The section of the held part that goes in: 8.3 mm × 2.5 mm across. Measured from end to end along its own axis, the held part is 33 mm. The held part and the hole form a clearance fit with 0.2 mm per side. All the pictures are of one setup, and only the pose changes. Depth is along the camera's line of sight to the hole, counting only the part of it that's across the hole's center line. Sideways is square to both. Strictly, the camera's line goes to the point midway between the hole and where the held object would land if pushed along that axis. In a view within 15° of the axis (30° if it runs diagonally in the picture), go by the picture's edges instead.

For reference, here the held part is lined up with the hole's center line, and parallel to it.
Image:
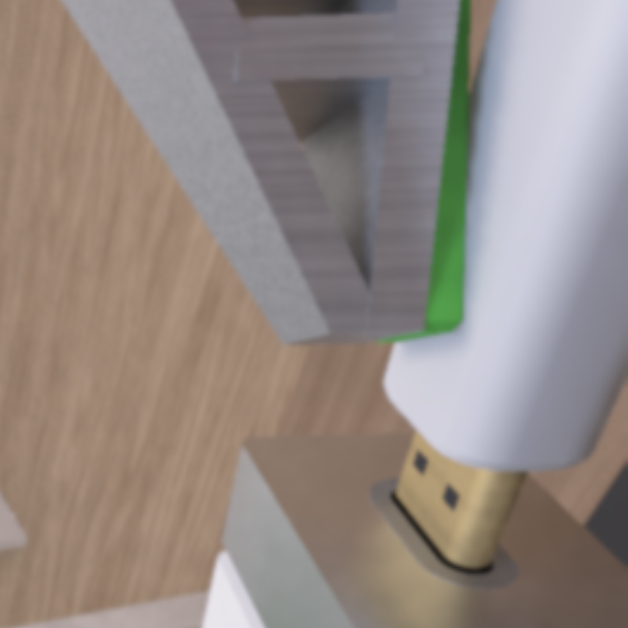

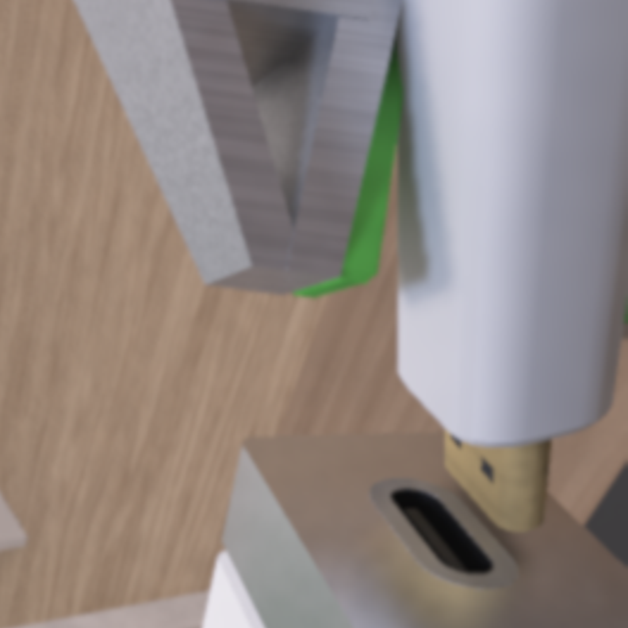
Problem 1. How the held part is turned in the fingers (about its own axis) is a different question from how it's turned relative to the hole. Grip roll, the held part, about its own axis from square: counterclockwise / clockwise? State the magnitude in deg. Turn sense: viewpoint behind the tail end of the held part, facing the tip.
0 deg

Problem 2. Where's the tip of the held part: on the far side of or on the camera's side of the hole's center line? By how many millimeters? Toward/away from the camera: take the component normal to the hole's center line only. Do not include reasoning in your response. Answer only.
4 mm to the far side

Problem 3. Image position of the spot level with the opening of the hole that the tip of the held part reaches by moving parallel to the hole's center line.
(486, 506)

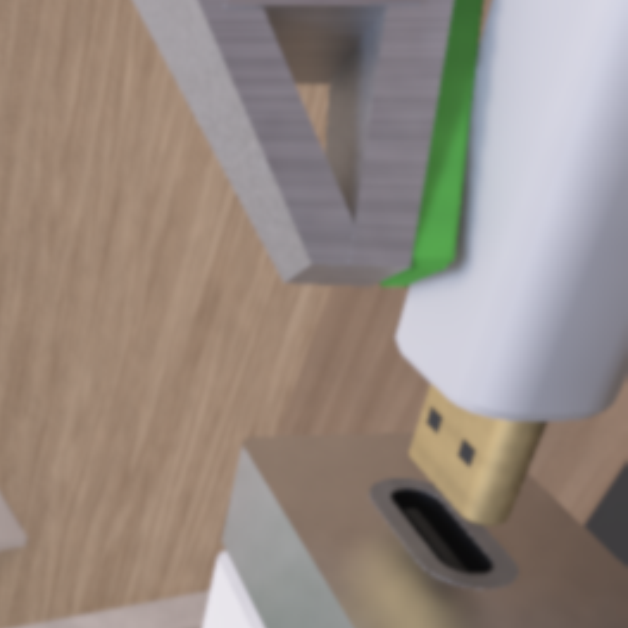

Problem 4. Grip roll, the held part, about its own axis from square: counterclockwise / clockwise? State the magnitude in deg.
11 deg counterclockwise

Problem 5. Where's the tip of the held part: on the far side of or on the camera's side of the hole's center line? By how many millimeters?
0 mm

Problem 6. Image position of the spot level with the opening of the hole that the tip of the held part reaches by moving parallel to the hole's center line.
(439, 529)

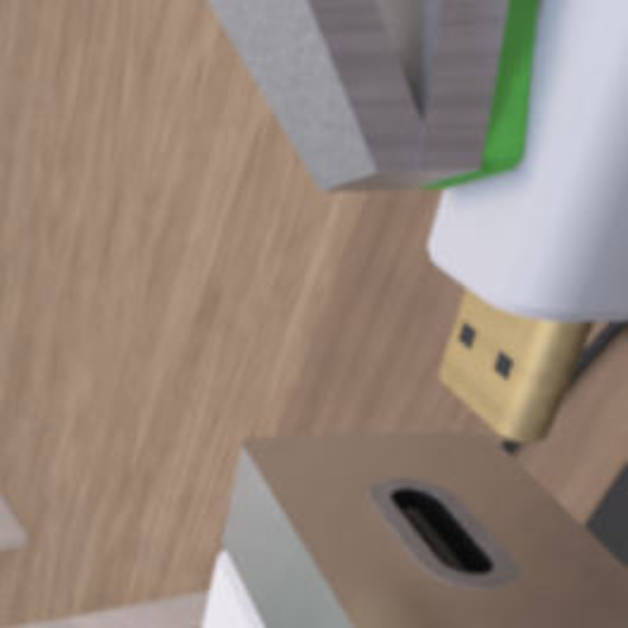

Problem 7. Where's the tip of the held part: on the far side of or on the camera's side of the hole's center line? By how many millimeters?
0 mm

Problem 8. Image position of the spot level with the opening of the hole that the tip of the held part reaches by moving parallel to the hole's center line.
(442, 530)

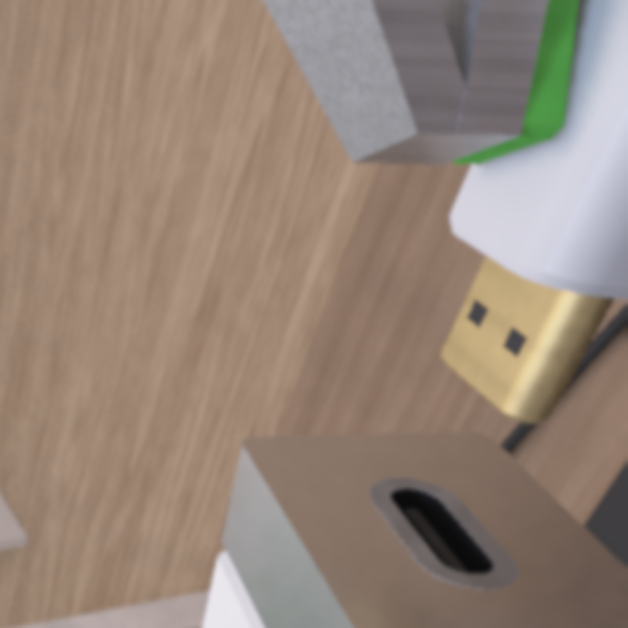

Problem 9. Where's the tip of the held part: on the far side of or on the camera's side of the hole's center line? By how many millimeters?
0 mm

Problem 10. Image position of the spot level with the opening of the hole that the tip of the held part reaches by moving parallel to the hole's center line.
(438, 528)

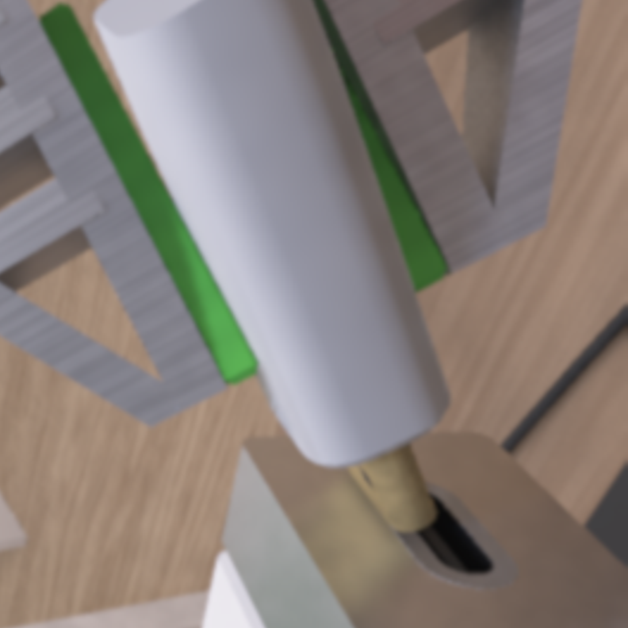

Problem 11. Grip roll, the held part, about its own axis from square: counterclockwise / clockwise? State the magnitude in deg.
0 deg

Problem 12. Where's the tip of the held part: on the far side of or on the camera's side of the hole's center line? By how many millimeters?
2 mm to the far side

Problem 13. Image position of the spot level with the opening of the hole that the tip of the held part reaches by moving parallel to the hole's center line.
(388, 501)
